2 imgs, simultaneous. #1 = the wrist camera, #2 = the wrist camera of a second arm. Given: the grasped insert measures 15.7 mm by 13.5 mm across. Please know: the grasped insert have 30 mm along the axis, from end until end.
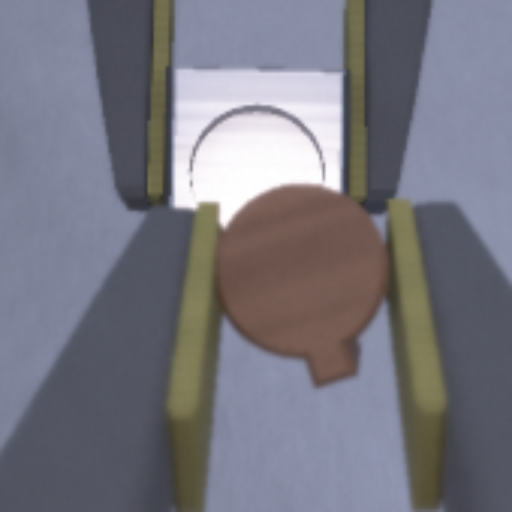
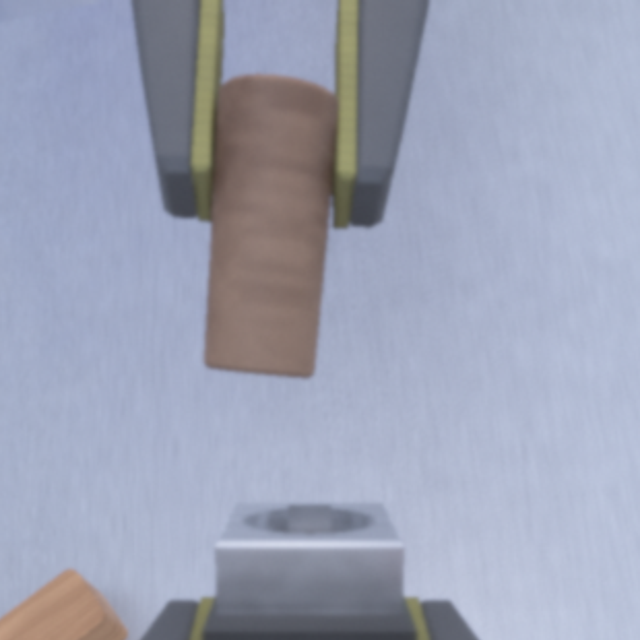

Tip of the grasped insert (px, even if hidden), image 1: (317, 266)
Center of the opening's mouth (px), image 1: (257, 172)
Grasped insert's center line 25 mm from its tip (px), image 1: (303, 270)
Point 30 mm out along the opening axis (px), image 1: (258, 145)
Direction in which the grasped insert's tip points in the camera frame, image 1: [0.06, 0.01, 1.00]
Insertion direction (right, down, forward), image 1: [-0.04, 0.02, 1.00]
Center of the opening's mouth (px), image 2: (309, 520)
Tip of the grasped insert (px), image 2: (258, 373)
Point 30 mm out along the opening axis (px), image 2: (309, 234)
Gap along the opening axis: 15.9 mm
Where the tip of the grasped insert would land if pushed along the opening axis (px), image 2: (261, 503)
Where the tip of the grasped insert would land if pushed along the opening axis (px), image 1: (310, 267)
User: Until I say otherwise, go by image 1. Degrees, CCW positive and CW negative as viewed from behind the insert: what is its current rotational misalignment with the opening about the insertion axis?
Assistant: 19°
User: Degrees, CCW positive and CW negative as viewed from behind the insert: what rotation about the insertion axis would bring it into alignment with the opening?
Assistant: -19°
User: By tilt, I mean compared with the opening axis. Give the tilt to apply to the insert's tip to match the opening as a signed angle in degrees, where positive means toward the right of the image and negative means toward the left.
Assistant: -6°
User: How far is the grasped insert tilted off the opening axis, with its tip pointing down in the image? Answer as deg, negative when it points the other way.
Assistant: -1
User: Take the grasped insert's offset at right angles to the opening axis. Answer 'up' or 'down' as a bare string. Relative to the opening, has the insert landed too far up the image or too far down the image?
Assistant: down
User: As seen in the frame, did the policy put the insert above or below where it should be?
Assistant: Below
